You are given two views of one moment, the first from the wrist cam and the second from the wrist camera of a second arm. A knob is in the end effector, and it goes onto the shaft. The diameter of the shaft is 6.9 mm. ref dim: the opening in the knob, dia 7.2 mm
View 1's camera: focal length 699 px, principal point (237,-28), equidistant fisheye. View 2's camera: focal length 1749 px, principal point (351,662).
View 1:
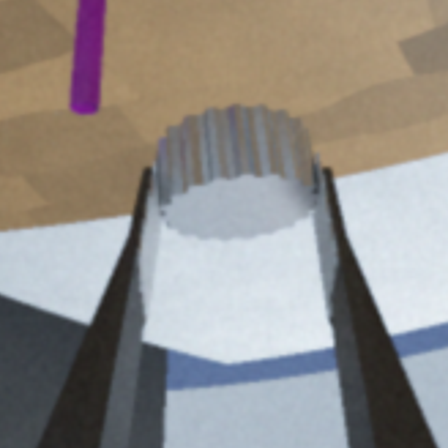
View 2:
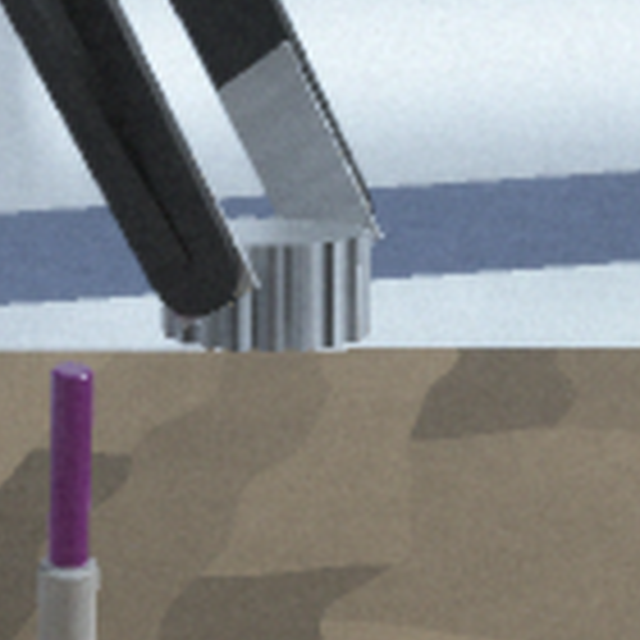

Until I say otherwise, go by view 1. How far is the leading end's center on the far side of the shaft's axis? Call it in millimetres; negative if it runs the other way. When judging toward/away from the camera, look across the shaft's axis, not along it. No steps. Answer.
12

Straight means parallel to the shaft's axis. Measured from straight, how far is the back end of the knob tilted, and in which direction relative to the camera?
9°, toward the camera

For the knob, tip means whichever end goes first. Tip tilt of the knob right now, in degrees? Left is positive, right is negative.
+3°

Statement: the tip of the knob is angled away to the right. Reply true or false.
false
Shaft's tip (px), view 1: (84,109)
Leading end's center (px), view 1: (232,145)
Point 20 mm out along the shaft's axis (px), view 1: (79,198)
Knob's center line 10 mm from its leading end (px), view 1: (237,183)
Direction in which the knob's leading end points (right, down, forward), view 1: [-0.11, -0.72, 0.68]
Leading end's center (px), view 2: (266,332)
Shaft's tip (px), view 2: (72,368)
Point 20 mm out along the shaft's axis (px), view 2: (75,247)
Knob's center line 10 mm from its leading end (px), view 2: (266,272)
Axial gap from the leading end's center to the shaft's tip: 3 mm
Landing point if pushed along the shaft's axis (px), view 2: (265,349)
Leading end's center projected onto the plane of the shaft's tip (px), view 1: (232,132)

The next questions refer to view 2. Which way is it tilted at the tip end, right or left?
right

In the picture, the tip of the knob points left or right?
right
